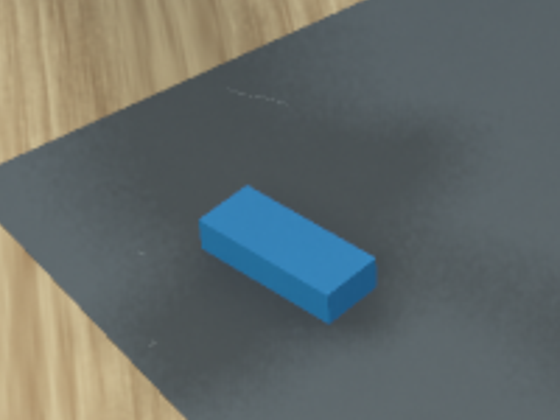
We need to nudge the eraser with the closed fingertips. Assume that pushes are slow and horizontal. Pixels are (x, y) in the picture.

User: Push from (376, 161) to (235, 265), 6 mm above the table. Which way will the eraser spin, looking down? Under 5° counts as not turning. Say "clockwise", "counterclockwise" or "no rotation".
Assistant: counterclockwise
